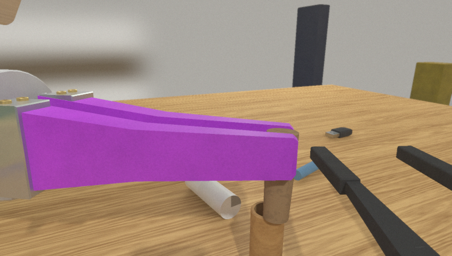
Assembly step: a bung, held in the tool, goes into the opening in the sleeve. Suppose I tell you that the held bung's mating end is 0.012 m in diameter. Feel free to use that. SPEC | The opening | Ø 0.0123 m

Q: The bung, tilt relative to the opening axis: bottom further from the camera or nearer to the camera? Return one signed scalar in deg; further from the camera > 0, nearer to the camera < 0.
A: -3
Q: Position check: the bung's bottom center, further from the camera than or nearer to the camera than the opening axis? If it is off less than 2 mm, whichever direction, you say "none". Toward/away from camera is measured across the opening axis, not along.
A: Nearer
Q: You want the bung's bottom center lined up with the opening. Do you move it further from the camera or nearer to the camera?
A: Further
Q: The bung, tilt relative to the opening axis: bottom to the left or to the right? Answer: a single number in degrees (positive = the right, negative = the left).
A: -1
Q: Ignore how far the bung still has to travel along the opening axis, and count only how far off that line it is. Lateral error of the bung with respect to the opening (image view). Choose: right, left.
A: Right
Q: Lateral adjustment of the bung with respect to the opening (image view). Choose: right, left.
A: Left
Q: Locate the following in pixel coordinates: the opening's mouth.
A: (267, 209)
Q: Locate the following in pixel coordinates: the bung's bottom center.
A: (275, 217)
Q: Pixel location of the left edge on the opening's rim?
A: (254, 208)
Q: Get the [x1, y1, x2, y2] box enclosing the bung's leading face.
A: [263, 210, 288, 224]
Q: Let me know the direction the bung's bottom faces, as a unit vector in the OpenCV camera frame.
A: [-0.03, 0.97, 0.24]
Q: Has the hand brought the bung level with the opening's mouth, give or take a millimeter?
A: Yes
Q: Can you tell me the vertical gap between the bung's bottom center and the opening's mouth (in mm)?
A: 0.5
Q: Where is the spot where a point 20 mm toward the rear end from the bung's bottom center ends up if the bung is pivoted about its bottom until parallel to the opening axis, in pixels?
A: (278, 174)
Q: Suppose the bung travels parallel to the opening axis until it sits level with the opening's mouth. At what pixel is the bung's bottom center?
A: (275, 218)
